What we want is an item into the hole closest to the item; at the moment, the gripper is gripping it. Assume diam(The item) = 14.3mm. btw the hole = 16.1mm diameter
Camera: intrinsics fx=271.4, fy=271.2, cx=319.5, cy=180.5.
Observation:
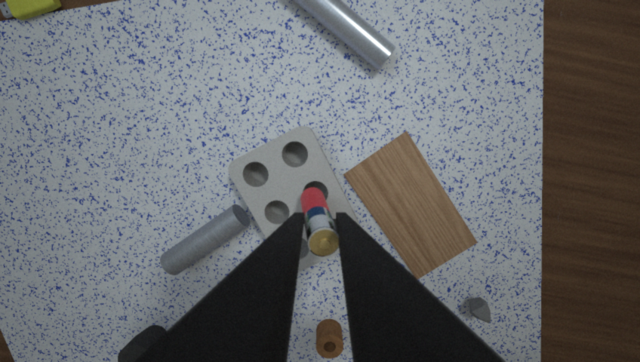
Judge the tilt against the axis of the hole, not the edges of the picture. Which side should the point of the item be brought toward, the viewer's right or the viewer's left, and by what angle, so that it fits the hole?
The viewer's right, 8°
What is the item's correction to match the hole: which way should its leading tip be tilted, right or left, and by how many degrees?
Right, 8 degrees
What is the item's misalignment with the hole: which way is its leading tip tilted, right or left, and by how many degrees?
Left, 8 degrees
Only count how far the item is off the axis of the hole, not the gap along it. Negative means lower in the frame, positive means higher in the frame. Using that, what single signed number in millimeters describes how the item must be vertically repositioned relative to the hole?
+1 mm
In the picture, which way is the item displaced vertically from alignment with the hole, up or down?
Down
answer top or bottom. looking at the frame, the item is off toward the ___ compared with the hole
bottom
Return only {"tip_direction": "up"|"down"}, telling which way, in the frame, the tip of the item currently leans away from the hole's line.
{"tip_direction": "up"}
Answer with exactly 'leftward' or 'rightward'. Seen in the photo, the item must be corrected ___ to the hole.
rightward
